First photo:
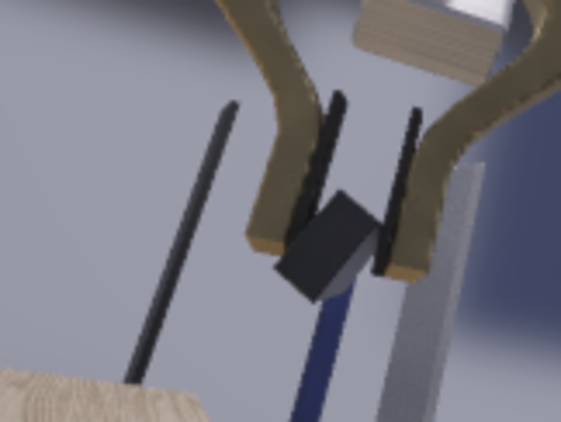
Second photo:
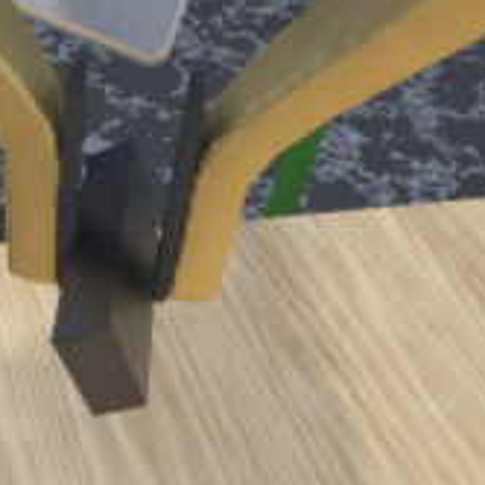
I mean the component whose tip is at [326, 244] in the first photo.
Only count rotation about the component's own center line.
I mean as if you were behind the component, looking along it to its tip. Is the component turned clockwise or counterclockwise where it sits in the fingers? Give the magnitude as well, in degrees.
27° counterclockwise
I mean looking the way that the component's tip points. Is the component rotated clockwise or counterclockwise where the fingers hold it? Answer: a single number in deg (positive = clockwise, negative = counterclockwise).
-27
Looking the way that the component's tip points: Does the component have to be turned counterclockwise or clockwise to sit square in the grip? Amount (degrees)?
27° clockwise
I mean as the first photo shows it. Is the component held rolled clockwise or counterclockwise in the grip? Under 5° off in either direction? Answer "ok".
Clockwise
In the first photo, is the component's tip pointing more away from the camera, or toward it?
Toward
